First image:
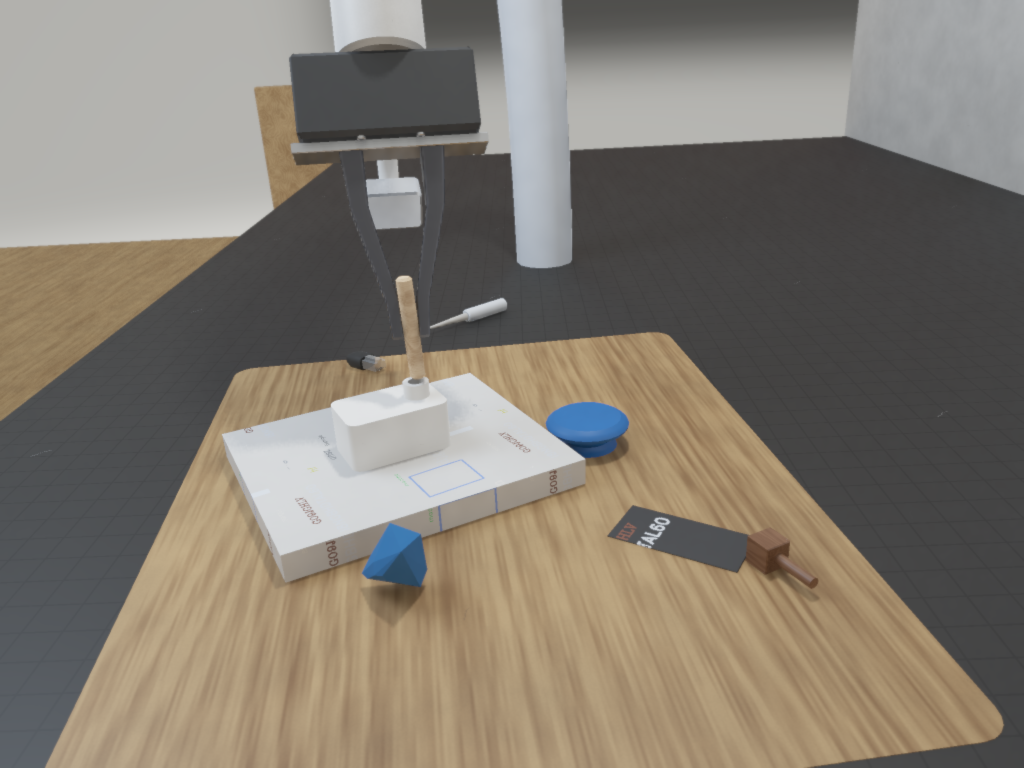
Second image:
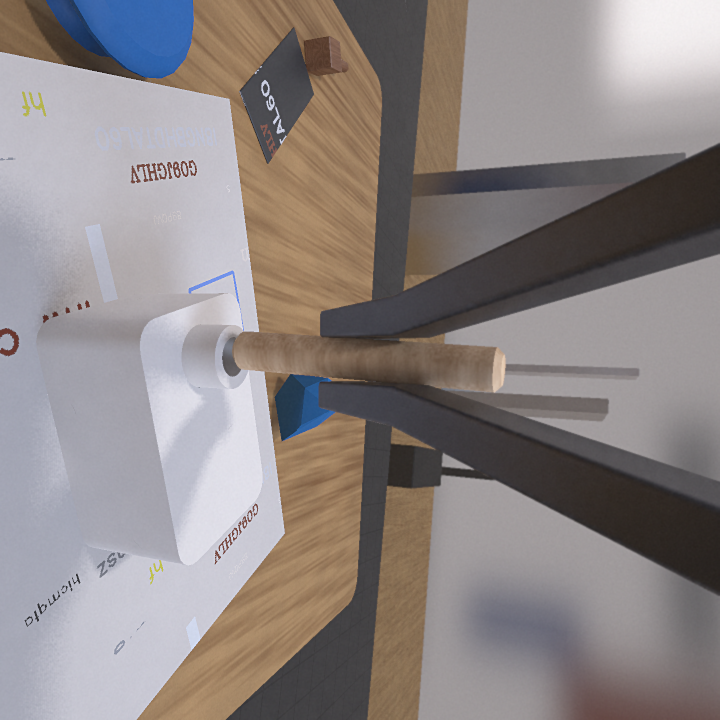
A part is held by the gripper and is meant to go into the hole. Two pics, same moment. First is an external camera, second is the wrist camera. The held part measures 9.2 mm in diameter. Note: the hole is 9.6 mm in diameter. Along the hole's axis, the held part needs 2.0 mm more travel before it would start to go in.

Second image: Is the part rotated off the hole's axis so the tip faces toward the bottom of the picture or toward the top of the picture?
up

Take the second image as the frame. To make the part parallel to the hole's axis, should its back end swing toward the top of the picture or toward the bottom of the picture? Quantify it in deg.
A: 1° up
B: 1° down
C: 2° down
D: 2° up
D

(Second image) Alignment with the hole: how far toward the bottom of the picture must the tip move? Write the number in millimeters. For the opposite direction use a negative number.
1.7

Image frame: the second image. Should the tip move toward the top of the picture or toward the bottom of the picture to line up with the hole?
down

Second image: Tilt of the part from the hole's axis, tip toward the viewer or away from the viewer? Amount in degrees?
away, 1°
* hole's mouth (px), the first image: x=415, y=381
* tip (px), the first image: x=418, y=377
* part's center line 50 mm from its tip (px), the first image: x=406, y=297
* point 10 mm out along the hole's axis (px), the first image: x=414, y=365
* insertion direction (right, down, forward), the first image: [0.05, 0.92, 0.40]
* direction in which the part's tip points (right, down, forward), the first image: [0.09, 0.92, 0.39]
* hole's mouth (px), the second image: x=233, y=356
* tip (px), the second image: x=239, y=350
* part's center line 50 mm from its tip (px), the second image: x=444, y=365
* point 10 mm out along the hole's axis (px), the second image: x=270, y=358
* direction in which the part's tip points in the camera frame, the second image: [-0.93, -0.07, 0.36]
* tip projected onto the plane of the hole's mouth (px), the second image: x=232, y=349
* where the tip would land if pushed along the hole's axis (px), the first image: x=418, y=380
